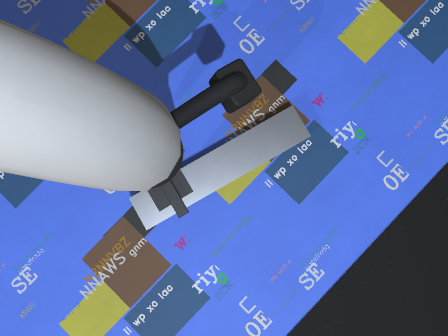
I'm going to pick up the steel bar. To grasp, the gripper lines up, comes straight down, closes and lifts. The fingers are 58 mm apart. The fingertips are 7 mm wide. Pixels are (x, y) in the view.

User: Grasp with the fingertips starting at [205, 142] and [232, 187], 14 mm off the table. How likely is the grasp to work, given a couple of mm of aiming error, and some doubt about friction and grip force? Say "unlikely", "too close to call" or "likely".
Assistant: too close to call
